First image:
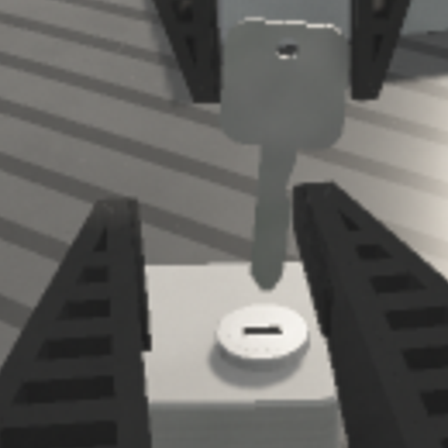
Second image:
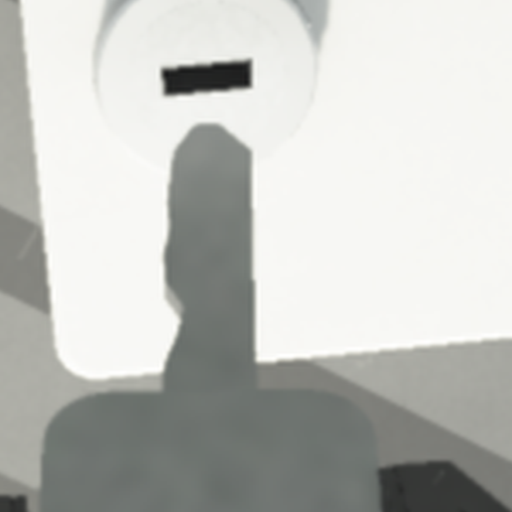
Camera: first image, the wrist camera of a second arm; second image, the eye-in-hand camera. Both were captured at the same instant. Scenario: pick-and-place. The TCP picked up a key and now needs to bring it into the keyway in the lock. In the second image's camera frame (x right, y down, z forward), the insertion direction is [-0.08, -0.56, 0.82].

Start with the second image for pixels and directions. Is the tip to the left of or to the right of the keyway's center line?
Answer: Left
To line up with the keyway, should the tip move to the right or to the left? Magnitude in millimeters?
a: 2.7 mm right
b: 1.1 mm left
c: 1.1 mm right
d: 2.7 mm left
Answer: c
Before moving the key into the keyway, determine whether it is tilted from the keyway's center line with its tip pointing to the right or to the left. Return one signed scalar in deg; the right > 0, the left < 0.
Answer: 9.3
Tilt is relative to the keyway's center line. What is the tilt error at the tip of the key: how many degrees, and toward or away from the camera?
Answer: 16.0° toward the camera
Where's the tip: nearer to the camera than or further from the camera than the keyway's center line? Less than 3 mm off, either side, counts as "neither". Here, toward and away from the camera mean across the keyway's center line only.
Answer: neither
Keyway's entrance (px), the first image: (262, 330)
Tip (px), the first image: (266, 289)
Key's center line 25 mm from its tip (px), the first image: (278, 161)
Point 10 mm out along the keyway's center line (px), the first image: (261, 288)
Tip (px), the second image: (207, 133)
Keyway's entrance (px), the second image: (207, 77)
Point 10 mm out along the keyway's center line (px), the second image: (220, 129)
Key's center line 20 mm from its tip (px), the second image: (208, 321)
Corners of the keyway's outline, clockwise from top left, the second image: (160, 67), (252, 58), (253, 88), (162, 97)
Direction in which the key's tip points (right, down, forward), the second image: [0.01, -0.79, 0.61]
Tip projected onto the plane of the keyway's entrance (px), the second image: (195, 85)
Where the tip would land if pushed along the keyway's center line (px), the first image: (267, 329)
